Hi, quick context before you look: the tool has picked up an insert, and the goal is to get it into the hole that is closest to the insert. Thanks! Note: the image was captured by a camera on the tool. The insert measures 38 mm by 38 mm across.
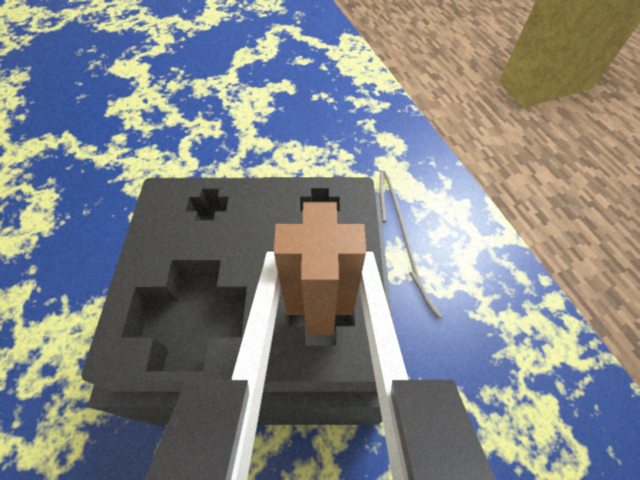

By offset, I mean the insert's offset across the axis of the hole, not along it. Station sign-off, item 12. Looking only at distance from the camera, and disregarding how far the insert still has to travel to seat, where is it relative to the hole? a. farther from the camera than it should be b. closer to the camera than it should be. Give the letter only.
b
